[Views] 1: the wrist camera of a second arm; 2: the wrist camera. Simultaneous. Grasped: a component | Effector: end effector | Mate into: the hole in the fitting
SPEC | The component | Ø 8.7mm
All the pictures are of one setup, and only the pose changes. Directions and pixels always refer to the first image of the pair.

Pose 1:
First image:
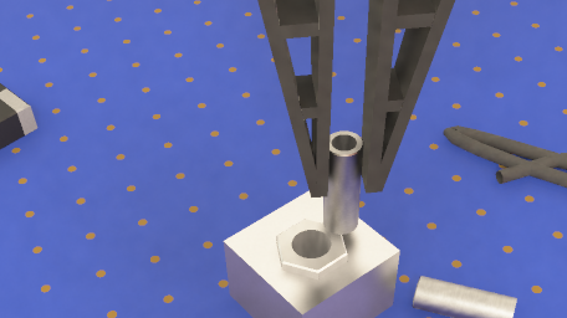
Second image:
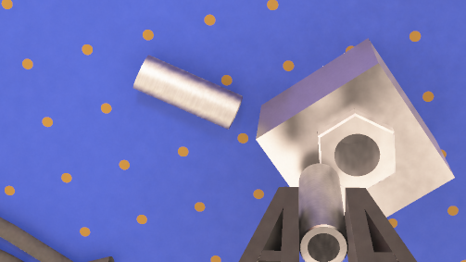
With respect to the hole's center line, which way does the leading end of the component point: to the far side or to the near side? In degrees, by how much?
0°

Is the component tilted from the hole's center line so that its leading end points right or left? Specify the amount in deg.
0°

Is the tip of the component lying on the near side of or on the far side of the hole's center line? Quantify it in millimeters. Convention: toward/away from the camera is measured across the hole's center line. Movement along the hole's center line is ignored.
7.0 mm to the far side
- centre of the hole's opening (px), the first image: (311,243)
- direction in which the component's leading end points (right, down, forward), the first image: [0.05, 0.61, 0.79]

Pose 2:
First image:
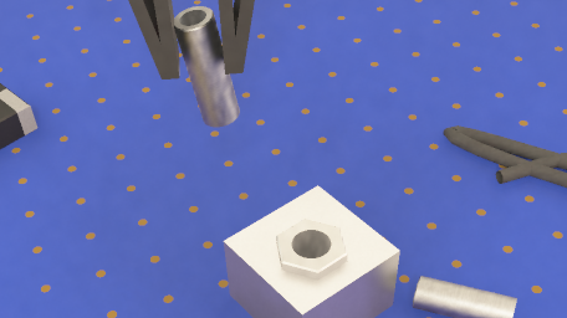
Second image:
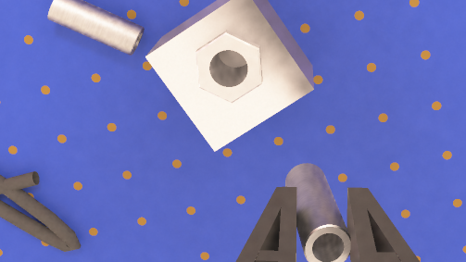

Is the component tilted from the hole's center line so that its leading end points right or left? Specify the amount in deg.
9° right

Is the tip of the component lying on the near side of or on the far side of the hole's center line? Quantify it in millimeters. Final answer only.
15.6 mm to the far side
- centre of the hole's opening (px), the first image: (311,243)
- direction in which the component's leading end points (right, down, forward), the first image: [0.20, 0.60, 0.78]

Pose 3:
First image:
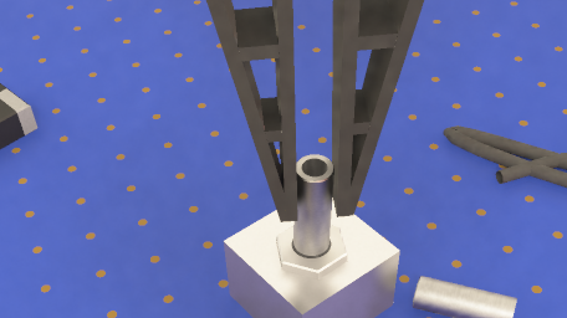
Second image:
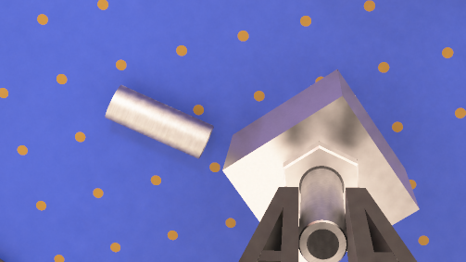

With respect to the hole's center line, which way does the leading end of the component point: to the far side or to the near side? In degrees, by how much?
3° to the far side

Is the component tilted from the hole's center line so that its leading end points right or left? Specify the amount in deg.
1° left

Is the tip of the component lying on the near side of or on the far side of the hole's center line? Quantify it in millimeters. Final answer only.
0.1 mm to the near side
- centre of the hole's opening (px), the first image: (311,243)
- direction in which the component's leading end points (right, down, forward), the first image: [0.02, 0.57, 0.82]

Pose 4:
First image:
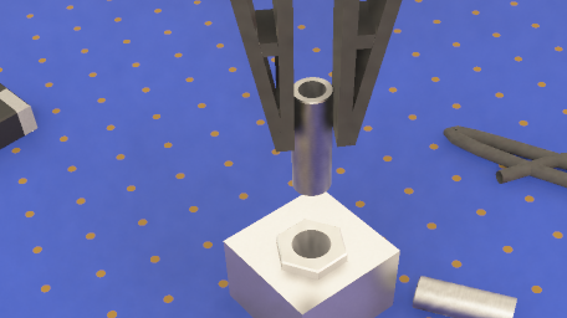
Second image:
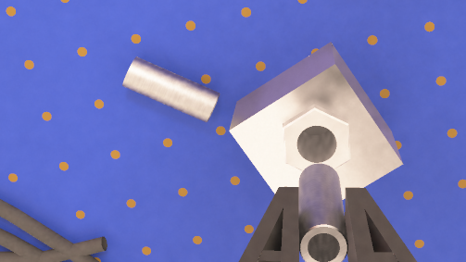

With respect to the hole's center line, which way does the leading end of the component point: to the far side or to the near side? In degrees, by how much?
0°

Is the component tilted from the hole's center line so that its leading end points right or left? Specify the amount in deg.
0°

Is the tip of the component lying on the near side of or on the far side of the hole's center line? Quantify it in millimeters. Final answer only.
0.0 mm
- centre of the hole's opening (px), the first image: (311,243)
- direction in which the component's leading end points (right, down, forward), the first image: [0.05, 0.61, 0.79]

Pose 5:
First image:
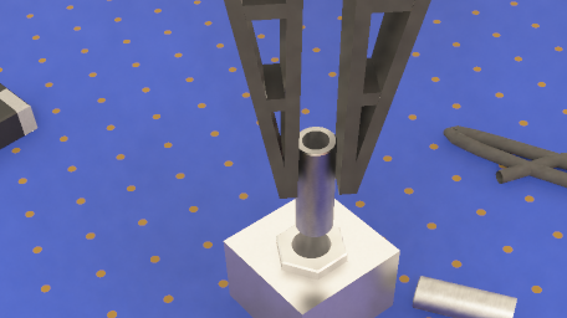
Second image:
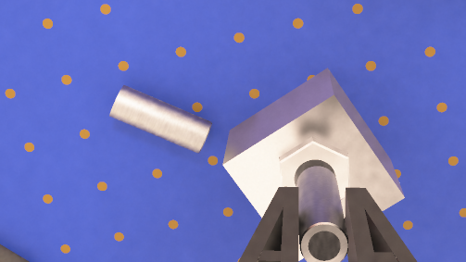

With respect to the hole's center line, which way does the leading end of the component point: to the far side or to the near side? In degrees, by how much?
3° to the far side

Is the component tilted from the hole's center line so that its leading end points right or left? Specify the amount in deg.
0°

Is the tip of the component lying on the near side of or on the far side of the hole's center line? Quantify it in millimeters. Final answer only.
4.1 mm to the near side
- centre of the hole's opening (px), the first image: (311,243)
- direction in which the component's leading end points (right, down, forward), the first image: [0.04, 0.58, 0.82]

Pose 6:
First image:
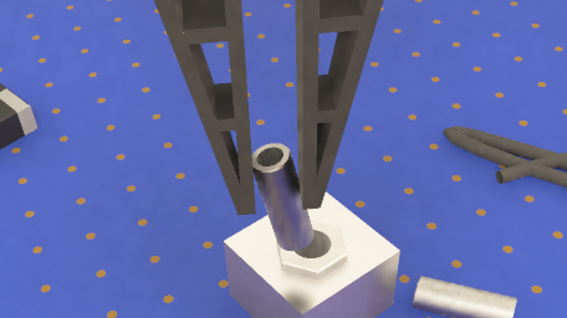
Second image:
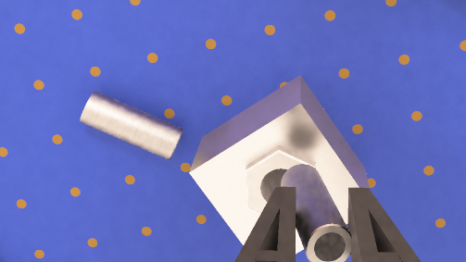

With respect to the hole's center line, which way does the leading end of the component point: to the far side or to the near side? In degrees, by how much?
1° to the far side

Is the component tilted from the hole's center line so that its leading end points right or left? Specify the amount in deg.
12° right

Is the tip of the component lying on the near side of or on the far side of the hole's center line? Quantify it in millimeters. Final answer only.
6.3 mm to the near side
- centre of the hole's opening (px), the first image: (311,243)
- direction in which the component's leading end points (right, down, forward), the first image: [0.25, 0.58, 0.78]
